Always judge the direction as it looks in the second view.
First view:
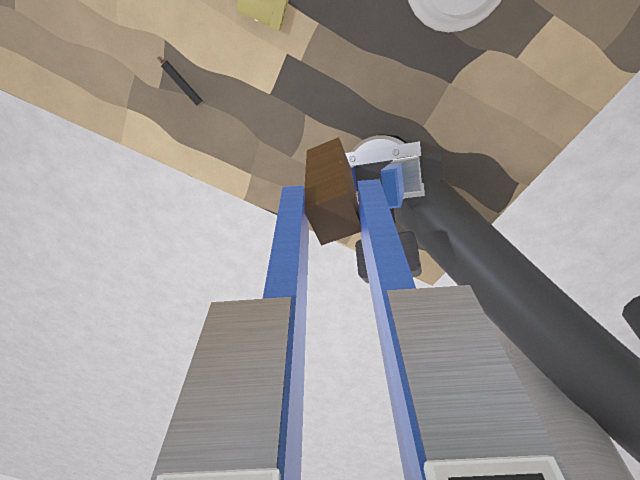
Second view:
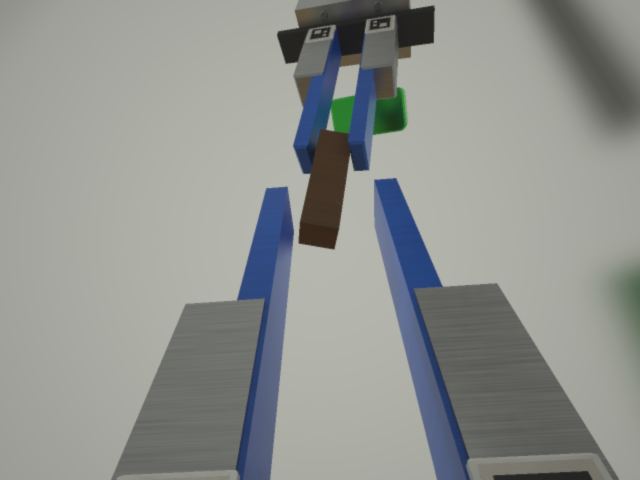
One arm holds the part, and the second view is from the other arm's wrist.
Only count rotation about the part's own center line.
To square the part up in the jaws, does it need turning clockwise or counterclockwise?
Counterclockwise
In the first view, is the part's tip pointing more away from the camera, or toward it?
Away
